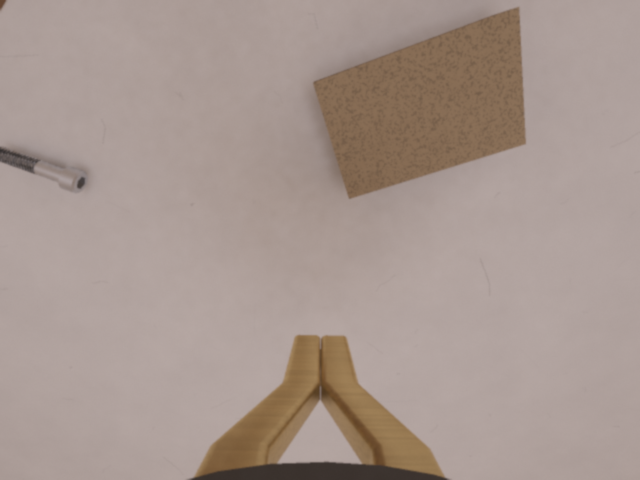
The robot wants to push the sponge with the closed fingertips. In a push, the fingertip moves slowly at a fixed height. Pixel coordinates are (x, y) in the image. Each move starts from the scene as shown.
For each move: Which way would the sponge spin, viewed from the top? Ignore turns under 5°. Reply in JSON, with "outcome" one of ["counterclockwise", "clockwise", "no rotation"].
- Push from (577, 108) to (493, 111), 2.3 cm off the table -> {"outcome": "no rotation"}
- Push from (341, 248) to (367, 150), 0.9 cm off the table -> {"outcome": "clockwise"}
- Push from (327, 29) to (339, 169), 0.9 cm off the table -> {"outcome": "counterclockwise"}
